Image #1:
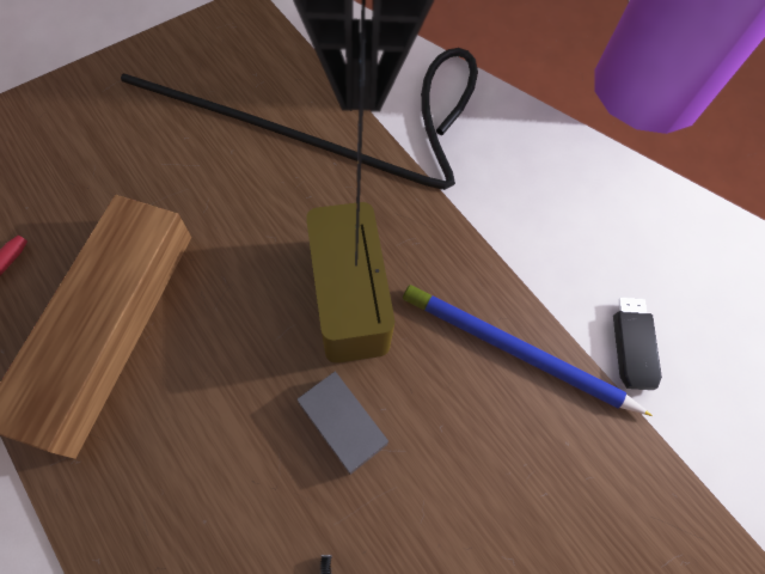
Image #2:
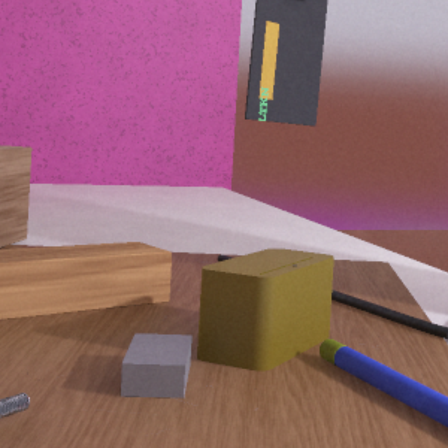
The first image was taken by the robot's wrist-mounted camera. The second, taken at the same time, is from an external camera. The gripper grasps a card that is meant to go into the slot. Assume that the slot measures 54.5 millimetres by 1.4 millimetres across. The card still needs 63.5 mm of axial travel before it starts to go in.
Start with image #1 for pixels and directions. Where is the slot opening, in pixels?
(370, 271)
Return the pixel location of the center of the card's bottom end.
(357, 205)
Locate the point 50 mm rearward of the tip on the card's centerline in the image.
(360, 111)
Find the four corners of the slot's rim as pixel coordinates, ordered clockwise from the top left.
(360, 226), (363, 225), (380, 321), (377, 321)
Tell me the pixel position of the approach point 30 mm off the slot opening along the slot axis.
(372, 243)
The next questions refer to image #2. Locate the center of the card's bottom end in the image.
(282, 122)
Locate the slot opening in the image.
(287, 265)
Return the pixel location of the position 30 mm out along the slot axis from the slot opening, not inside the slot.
(291, 198)
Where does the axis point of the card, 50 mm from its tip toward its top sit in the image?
(292, 12)
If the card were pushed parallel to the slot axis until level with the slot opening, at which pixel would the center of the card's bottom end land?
(273, 263)
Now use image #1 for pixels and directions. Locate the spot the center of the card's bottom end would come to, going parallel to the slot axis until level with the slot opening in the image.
(356, 274)
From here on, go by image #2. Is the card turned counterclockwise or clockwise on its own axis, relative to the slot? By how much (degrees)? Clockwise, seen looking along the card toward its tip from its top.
Clockwise, 9.7°
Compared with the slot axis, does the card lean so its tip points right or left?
Left
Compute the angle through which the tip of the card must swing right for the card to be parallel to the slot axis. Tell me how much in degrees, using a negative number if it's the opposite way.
2.1
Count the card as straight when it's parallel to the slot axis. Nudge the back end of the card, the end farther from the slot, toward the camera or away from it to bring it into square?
Toward the camera
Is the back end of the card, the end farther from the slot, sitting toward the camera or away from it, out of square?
Away from it
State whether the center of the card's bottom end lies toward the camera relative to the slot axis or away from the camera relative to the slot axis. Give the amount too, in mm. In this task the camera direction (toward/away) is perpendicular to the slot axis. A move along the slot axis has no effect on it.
Away, 2.6 mm
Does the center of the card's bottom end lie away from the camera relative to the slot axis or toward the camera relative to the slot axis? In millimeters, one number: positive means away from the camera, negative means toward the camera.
2.6
